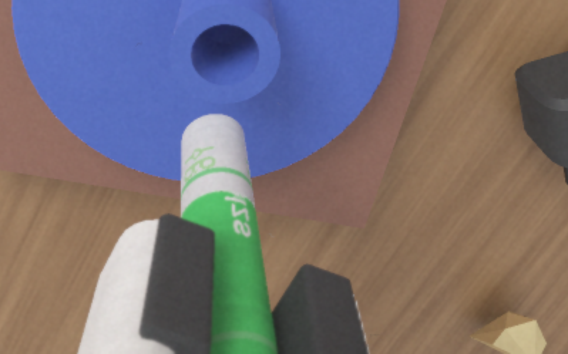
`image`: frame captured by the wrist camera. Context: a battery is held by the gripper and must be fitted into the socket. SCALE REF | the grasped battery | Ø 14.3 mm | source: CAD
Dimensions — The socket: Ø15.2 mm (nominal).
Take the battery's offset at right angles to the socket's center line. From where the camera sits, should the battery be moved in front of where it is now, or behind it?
in front
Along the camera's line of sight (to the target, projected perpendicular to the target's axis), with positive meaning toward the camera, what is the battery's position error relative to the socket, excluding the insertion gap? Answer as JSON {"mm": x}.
{"mm": -20.7}
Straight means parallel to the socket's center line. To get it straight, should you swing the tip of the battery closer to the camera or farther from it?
farther
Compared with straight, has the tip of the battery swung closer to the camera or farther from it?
closer
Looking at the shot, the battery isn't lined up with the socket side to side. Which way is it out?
Left
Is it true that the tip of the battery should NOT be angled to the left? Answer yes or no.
yes
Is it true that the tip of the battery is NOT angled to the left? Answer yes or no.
no
